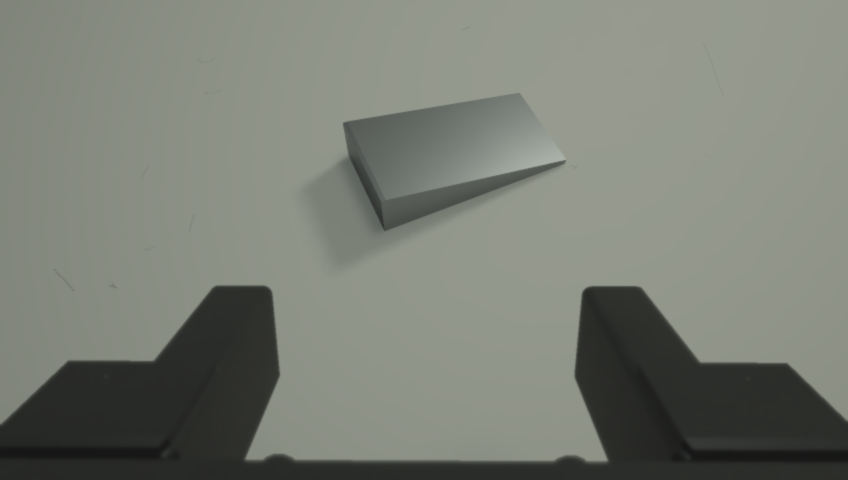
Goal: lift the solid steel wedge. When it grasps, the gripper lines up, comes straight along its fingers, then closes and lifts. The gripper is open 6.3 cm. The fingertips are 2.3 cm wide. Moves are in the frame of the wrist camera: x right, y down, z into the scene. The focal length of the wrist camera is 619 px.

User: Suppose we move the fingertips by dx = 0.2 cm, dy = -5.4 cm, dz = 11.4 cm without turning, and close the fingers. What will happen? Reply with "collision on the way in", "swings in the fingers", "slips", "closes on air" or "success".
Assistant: closes on air

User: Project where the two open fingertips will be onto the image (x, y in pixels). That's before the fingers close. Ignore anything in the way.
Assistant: (351, 152) and (510, 152)

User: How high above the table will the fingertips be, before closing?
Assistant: 3.1 cm

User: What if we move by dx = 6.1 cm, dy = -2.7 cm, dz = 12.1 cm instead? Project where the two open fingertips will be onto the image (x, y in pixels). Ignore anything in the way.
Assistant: (497, 222) and (652, 222)

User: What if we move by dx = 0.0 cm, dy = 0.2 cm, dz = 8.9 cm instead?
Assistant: (337, 300) and (514, 300)
